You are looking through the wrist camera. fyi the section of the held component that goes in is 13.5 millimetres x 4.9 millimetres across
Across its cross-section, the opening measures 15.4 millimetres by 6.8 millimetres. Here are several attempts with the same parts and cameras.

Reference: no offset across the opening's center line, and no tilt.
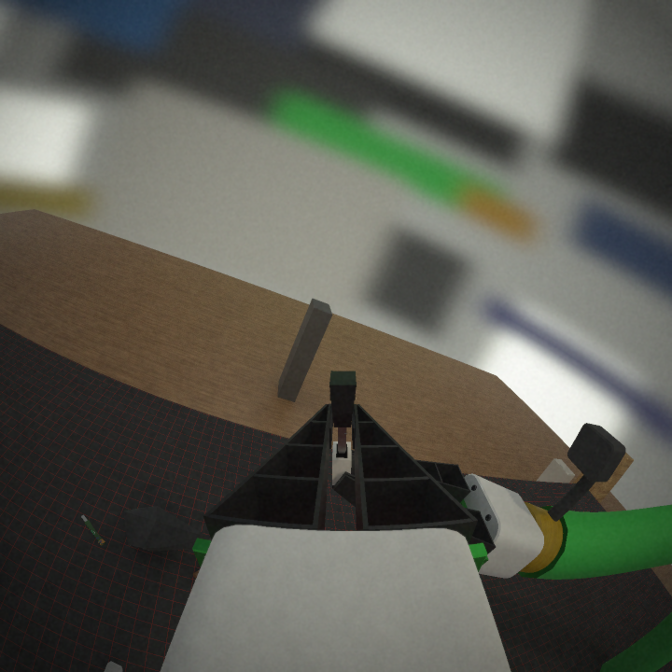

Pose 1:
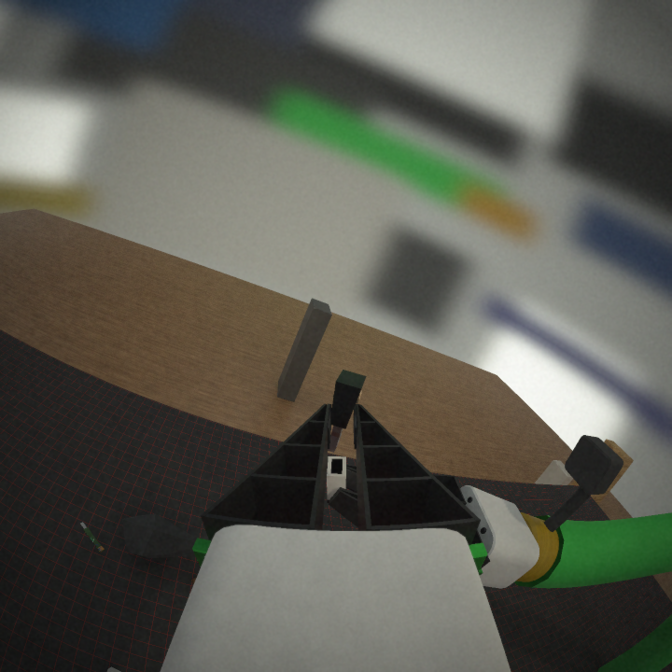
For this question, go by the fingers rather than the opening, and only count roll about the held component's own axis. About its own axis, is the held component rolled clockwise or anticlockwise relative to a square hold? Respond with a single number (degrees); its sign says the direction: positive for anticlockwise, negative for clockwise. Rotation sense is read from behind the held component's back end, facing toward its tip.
-11
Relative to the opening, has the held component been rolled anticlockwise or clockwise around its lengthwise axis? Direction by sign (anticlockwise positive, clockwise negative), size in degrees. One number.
-11
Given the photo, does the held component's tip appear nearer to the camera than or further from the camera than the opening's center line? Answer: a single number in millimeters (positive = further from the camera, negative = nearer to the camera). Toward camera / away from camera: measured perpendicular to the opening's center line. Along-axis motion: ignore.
5.0
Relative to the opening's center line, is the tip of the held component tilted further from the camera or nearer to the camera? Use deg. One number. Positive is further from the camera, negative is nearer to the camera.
0
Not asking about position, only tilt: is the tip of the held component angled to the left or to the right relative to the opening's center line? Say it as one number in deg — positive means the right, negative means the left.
-13

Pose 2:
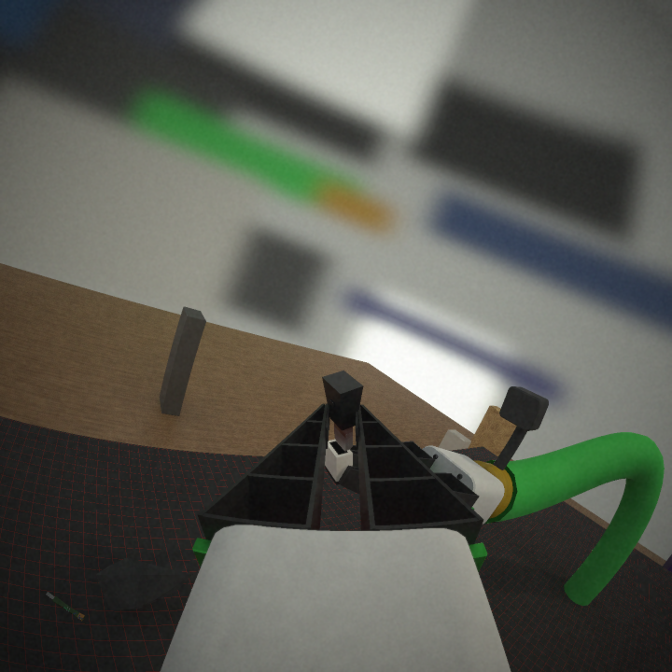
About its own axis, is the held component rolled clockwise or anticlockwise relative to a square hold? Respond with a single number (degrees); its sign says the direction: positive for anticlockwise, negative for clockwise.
32
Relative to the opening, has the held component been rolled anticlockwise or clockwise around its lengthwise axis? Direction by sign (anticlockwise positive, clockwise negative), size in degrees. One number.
7
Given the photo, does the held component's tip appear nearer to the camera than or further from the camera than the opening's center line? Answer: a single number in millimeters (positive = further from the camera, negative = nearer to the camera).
-7.6
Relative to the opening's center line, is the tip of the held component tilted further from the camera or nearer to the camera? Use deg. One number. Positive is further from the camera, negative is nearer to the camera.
8
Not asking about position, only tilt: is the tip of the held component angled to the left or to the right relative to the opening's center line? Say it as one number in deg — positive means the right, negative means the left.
2

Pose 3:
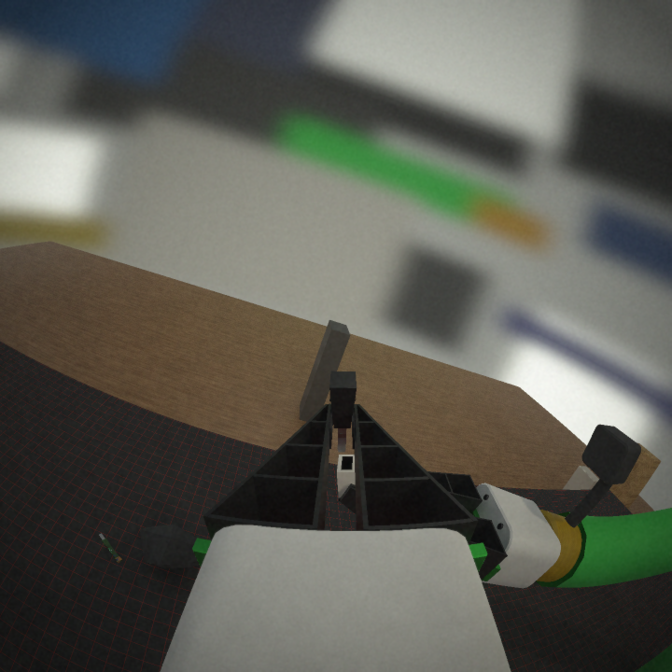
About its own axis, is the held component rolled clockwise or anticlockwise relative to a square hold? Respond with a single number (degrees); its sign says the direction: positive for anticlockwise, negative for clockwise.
0
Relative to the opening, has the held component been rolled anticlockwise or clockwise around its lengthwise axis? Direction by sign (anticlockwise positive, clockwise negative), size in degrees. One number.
3
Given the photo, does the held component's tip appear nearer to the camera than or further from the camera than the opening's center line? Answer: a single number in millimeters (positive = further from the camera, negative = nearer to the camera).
3.3
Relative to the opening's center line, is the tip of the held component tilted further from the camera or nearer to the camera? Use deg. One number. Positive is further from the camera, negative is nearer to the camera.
8
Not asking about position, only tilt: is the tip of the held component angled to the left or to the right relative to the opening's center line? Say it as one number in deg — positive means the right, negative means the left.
-4

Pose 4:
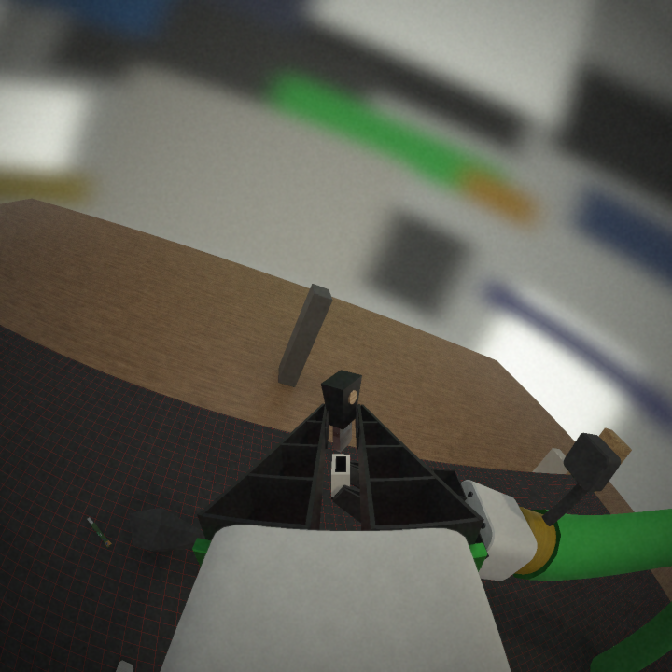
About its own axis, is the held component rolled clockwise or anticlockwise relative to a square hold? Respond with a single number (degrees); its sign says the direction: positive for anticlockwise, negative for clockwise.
-31
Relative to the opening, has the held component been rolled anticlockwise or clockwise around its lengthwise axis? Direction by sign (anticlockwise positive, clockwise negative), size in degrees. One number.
-31
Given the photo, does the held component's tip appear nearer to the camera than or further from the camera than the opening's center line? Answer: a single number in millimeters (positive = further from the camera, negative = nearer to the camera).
3.1
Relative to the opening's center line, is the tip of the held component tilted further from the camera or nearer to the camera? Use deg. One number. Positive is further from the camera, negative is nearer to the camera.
1
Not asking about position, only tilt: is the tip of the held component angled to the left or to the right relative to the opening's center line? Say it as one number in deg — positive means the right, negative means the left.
1

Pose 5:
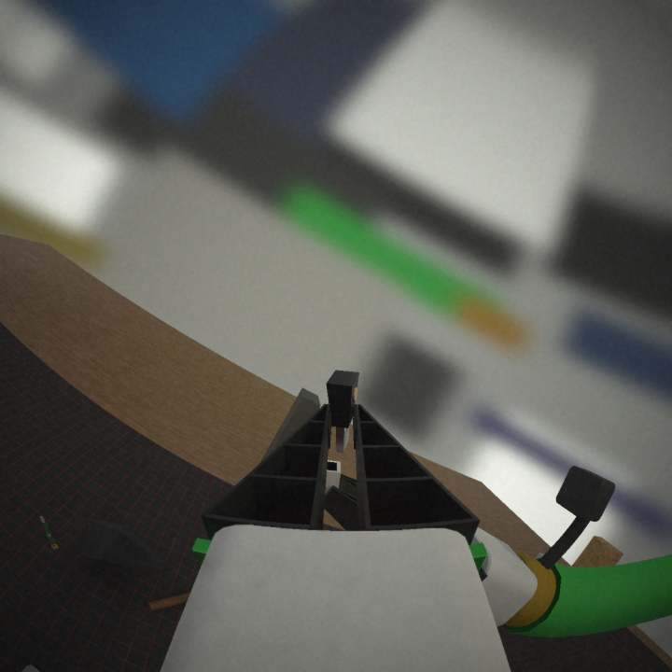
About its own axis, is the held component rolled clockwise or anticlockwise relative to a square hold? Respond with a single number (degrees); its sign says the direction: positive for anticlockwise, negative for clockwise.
-13
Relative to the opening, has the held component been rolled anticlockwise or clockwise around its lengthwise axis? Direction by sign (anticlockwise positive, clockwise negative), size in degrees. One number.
-13
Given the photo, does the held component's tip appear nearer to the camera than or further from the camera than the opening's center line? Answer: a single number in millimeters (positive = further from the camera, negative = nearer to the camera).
1.2
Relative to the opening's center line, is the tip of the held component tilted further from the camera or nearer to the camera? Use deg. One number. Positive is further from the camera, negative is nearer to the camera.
18
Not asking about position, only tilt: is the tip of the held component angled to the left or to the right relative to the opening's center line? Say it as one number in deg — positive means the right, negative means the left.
5
